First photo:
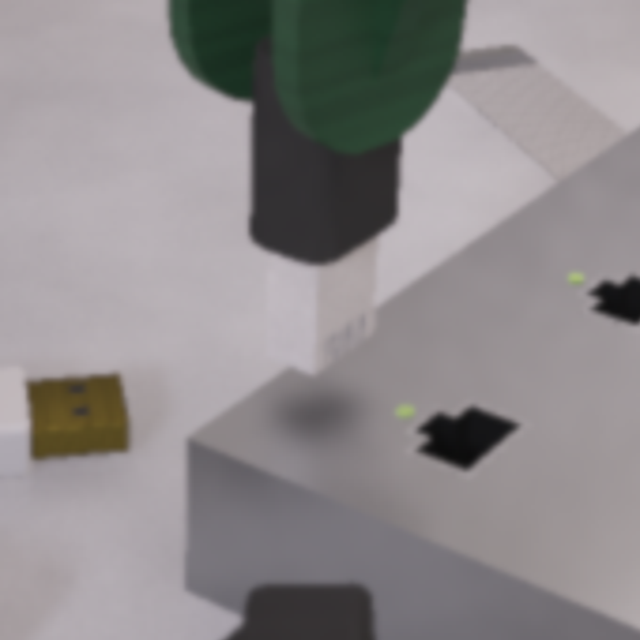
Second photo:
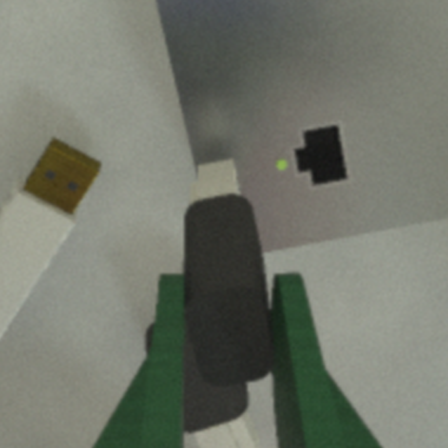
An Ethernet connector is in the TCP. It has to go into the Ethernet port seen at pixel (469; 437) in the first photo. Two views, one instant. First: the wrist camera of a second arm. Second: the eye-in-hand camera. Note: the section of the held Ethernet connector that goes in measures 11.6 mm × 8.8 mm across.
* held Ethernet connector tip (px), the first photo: [320, 346]
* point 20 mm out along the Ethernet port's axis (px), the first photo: [481, 280]
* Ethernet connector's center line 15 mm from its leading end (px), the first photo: [324, 230]
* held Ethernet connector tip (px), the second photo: [221, 188]
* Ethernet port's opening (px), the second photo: [325, 155]
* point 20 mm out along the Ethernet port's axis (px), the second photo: [344, 216]
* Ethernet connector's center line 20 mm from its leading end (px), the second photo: [225, 256]
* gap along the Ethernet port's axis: 4 mm
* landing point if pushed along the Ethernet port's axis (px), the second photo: [220, 176]
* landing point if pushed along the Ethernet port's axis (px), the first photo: [319, 379]
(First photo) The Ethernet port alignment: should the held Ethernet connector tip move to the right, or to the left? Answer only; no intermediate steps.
right
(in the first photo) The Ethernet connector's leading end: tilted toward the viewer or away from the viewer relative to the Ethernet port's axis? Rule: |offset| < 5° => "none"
none
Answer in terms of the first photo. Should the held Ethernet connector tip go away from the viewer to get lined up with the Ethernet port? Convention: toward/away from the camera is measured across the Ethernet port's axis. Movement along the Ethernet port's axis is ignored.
no
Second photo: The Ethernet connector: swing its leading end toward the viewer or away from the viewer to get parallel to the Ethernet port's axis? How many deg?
0°
